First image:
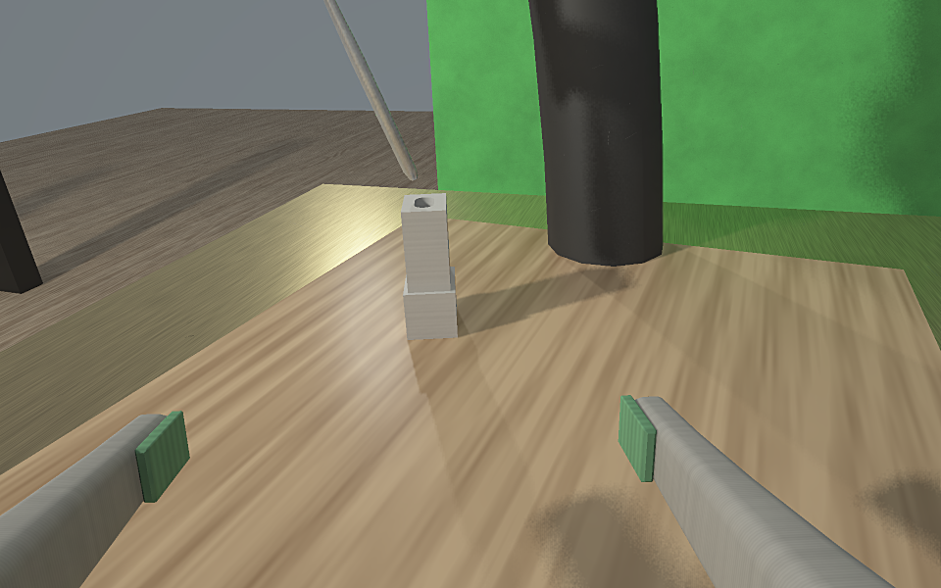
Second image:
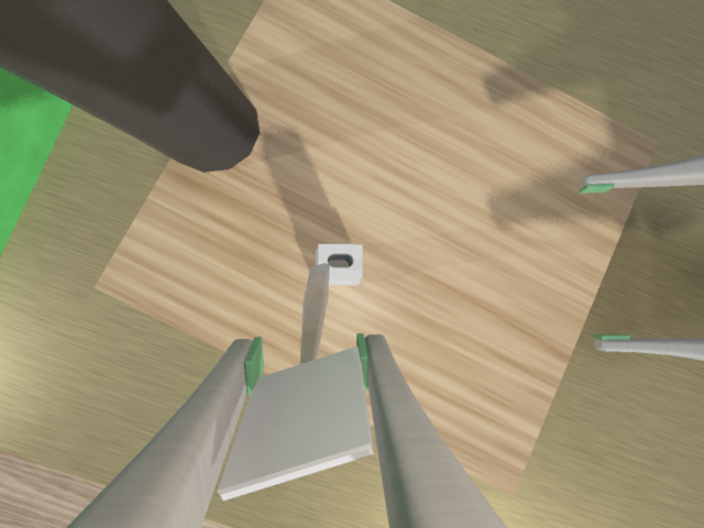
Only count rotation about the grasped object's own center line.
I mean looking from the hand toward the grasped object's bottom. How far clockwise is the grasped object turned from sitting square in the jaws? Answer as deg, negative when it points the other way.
-17
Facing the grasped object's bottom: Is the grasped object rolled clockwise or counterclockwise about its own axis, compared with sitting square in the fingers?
clockwise
